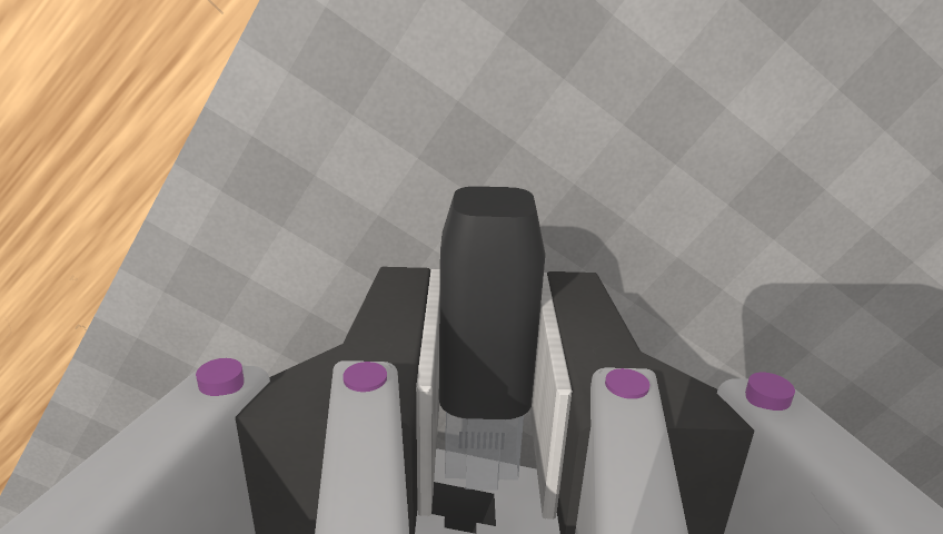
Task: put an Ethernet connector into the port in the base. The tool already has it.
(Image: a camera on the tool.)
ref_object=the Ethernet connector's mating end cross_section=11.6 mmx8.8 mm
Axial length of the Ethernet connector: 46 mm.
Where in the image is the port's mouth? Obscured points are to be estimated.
(460, 502)
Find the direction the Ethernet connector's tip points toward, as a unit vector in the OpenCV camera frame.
[-0.03, 0.89, 0.46]
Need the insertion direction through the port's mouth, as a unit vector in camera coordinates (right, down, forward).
[-0.27, 0.85, 0.45]
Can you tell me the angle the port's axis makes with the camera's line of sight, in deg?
45°
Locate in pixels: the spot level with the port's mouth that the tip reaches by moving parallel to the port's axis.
(468, 498)
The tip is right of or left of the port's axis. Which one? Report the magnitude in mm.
right, 0.9 mm
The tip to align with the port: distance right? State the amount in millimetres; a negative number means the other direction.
-0.9
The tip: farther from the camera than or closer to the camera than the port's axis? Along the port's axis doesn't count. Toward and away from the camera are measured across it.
farther
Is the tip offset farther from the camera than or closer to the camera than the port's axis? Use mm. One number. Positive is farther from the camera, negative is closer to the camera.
+1.5
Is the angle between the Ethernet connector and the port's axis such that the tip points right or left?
right
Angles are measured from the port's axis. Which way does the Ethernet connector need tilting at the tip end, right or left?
Left
